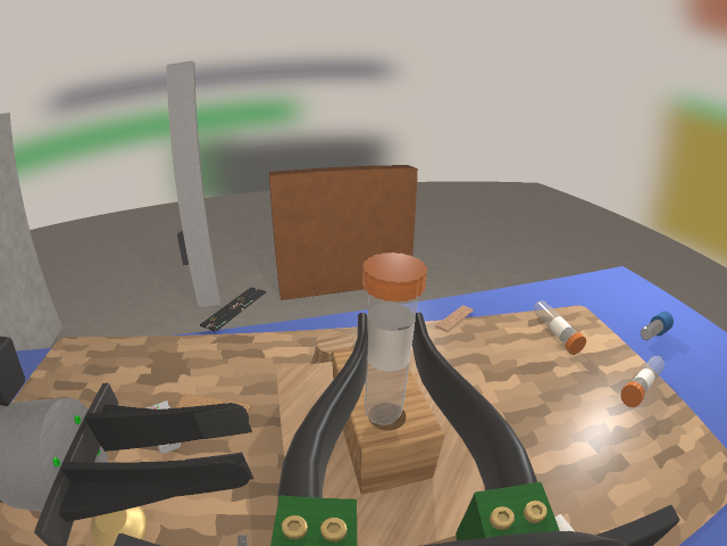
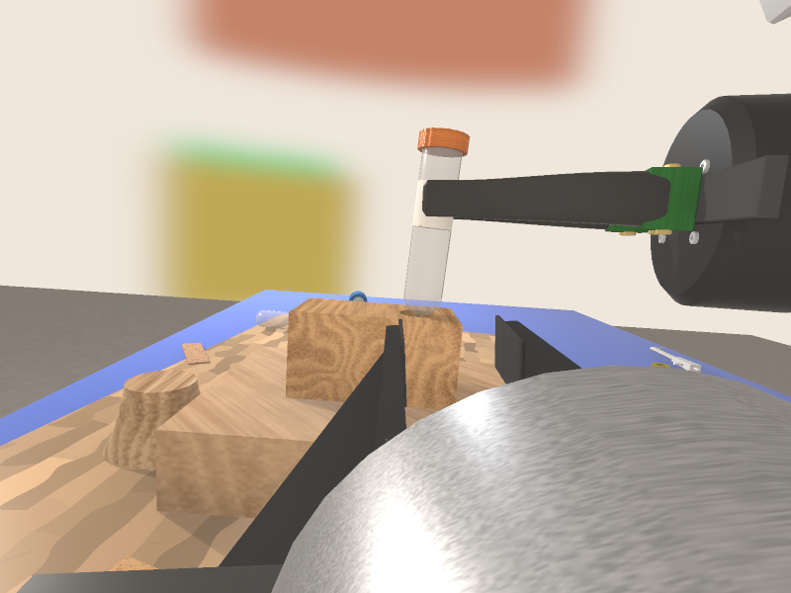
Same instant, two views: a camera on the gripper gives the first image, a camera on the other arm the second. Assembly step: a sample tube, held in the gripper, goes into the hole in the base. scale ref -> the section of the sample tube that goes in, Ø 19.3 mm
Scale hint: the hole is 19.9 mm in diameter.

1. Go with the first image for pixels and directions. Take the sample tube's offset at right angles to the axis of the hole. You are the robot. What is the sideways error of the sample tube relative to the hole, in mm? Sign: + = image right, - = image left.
-2.2 mm
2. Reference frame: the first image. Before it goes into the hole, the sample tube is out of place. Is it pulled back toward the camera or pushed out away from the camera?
Pulled back
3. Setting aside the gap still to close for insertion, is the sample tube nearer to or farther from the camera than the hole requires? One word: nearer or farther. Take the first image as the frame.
nearer
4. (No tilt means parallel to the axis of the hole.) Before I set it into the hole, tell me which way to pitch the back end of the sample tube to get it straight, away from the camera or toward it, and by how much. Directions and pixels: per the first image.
Away from the camera by 3°
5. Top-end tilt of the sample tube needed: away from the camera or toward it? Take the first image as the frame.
The top end needs tilting 3° away from the camera.
